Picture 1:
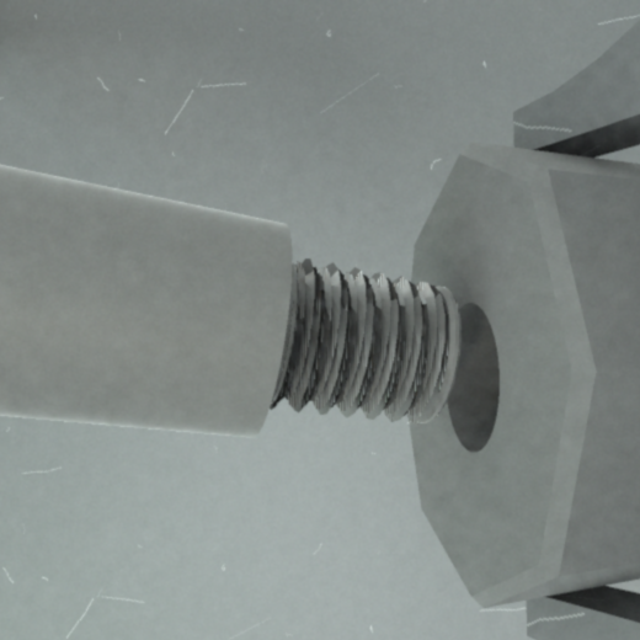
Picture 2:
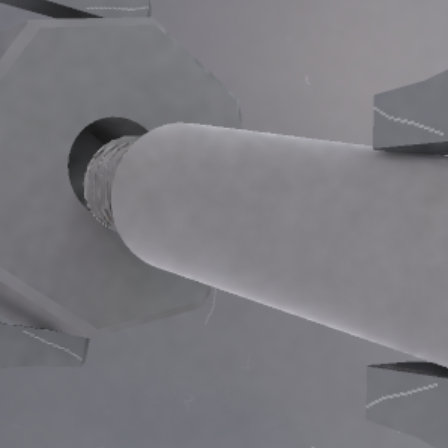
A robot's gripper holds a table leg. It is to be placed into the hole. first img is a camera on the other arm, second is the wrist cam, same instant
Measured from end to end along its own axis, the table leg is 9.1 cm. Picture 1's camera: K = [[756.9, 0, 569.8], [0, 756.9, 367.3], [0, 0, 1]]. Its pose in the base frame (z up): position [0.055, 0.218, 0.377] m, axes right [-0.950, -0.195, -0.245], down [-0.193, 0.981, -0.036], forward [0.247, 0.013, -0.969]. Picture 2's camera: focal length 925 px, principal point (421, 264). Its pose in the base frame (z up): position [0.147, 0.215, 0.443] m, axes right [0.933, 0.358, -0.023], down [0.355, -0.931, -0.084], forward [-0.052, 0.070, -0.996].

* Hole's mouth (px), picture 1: (470, 377)
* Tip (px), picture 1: (435, 355)
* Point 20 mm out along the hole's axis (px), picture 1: (285, 382)
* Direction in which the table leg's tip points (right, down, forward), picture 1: [0.85, 0.13, 0.50]
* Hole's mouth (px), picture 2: (118, 169)
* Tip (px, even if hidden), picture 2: (130, 185)
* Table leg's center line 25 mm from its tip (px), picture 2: (206, 203)
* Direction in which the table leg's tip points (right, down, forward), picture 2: [-0.66, -0.16, 0.73]
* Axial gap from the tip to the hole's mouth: 3.9 mm
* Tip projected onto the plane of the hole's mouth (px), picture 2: (118, 186)
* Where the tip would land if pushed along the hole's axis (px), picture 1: (468, 354)
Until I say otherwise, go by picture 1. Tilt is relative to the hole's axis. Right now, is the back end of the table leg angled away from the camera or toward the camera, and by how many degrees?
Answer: Toward the camera, 1.9 degrees
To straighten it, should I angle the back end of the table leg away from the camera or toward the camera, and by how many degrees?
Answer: Away from the camera, 1.9 degrees
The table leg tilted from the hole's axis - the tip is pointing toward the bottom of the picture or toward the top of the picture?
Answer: Down
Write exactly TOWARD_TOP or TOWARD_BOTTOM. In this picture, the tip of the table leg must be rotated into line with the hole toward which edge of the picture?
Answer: TOWARD_TOP
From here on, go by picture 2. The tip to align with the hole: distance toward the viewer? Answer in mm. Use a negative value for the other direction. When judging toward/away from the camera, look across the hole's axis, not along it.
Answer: -0.5
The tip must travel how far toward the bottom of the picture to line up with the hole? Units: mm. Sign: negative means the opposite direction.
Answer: -2.6
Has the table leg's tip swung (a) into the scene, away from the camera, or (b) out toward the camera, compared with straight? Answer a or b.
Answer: a
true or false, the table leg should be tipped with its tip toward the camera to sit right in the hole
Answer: true
